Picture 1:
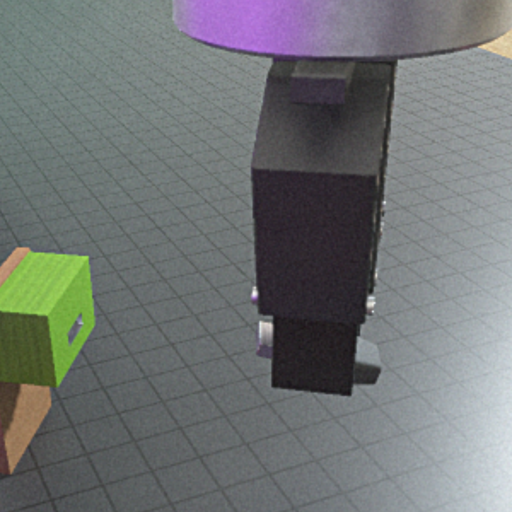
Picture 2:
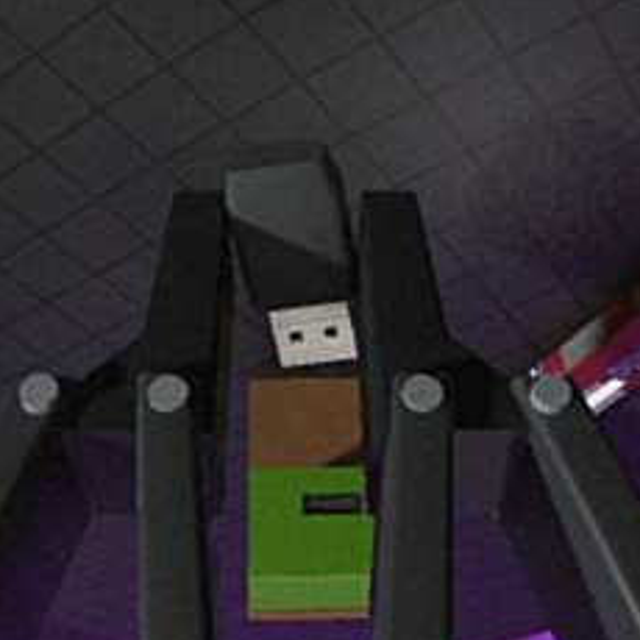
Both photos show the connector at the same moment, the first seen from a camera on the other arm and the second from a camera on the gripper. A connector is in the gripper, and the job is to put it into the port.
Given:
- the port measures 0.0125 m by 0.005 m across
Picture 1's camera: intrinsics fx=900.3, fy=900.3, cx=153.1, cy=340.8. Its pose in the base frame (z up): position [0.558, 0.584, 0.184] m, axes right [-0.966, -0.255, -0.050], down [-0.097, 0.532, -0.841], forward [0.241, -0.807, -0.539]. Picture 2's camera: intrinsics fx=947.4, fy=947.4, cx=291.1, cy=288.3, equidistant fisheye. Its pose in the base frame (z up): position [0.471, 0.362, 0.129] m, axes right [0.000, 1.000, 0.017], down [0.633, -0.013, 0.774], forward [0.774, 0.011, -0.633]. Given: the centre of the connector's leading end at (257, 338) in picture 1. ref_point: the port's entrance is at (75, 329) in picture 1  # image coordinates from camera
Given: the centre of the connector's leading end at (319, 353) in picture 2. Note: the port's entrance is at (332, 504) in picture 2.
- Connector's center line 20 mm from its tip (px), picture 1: (324, 353)
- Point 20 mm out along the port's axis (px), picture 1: (139, 335)
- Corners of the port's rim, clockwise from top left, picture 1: (81, 311), (82, 325), (69, 347), (67, 333)
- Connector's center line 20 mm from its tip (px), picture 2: (296, 247)
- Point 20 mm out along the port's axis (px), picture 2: (336, 456)
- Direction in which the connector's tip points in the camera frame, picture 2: [0.19, 0.80, 0.57]
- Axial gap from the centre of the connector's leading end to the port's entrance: 54.0 mm
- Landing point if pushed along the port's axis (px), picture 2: (313, 507)
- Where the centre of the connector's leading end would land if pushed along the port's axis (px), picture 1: (79, 320)

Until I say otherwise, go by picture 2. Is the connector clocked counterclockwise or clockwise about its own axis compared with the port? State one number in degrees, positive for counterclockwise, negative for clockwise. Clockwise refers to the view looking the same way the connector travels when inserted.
-1

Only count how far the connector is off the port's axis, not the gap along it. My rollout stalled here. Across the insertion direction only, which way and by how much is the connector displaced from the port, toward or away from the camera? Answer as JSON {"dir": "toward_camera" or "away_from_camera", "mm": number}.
{"dir": "toward_camera", "mm": 0.9}

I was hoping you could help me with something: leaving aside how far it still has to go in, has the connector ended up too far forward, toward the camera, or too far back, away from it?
forward

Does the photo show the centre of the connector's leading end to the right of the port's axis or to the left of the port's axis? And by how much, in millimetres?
3.8 mm left

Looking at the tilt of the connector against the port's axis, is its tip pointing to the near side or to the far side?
Near side

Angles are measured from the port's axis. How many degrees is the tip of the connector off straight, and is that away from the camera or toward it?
15°, toward the camera

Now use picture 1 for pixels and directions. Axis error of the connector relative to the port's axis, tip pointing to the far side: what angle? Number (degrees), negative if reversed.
-17

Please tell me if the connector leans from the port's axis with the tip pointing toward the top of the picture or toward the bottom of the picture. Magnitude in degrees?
7° up

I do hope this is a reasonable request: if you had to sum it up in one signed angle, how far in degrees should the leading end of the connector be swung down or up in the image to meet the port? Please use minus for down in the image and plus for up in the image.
-7°
